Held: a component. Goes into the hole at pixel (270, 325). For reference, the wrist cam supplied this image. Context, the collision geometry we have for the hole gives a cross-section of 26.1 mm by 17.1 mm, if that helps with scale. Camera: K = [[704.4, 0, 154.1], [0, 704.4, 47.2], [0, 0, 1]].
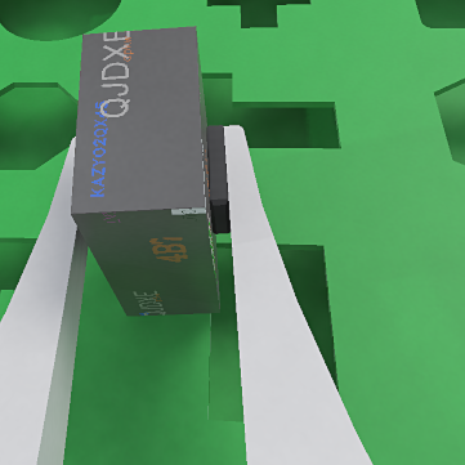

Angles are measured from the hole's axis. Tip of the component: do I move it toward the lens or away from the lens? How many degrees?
Toward the lens, 11.8°
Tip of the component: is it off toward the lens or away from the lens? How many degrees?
Away from the lens, 11.8°
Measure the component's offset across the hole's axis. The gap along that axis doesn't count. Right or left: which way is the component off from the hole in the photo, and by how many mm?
Left, 13.8 mm
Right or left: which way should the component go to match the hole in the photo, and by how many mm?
Right, 13.8 mm
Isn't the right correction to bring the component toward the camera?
Yes
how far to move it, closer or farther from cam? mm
closer, 12.9 mm
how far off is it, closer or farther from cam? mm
farther, 12.9 mm
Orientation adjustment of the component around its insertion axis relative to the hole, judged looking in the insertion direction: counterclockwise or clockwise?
clockwise
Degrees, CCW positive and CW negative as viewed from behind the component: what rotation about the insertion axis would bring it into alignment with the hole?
-3.8°
